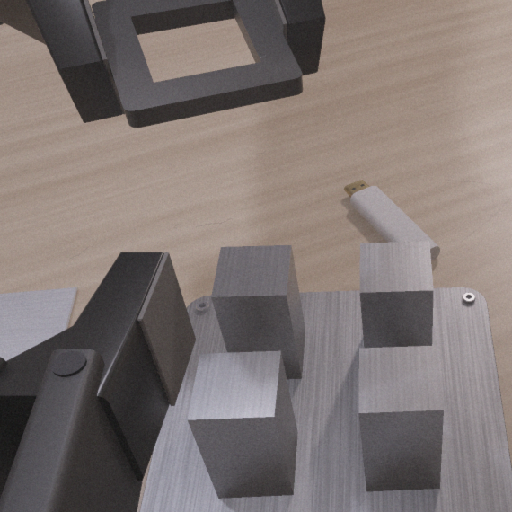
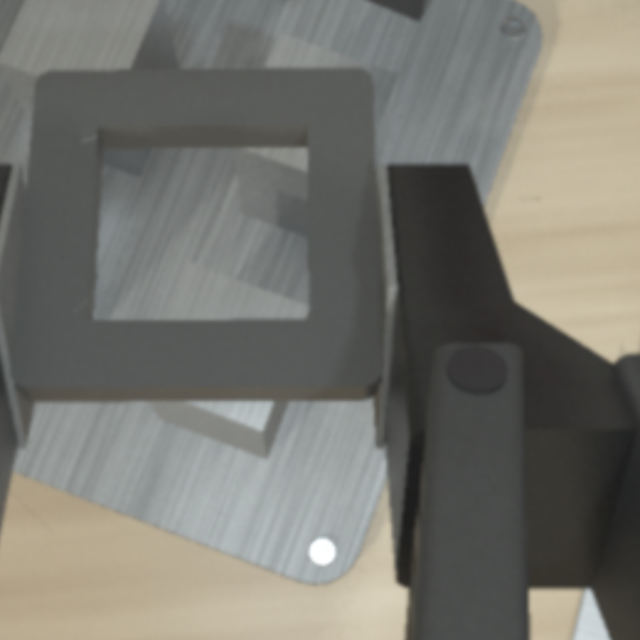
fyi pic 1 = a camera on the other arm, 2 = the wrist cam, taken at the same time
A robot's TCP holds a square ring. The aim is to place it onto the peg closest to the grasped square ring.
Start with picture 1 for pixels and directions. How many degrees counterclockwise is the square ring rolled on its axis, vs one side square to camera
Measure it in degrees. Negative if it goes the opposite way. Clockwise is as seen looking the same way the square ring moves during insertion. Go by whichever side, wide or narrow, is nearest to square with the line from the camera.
7
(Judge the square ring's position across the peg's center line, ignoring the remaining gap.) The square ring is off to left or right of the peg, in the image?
Left
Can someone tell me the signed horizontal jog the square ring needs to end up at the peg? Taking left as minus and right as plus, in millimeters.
+1.1 mm
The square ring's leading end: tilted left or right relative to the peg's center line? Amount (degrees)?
Left, 2°
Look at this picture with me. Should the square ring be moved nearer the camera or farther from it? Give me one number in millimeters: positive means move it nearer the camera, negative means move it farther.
+1.1 mm
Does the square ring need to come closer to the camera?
Yes.
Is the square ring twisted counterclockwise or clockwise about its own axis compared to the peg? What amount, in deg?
Counterclockwise, 21°
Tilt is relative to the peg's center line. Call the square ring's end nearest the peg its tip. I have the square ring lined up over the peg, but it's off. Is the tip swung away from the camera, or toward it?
Away from the camera.
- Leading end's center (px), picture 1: (198, 57)
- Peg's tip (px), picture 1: (252, 270)
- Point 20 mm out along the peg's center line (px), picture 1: (238, 207)
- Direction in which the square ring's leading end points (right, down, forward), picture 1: [-0.09, 0.54, 0.84]
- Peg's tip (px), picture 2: (223, 344)
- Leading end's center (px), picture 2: (203, 239)
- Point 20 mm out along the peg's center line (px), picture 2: (215, 312)
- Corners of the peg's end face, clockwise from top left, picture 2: (185, 261), (310, 306), (262, 431), (135, 383)
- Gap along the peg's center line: 56.6 mm
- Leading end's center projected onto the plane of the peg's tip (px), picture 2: (230, 353)
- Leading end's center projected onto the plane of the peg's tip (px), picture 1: (247, 268)
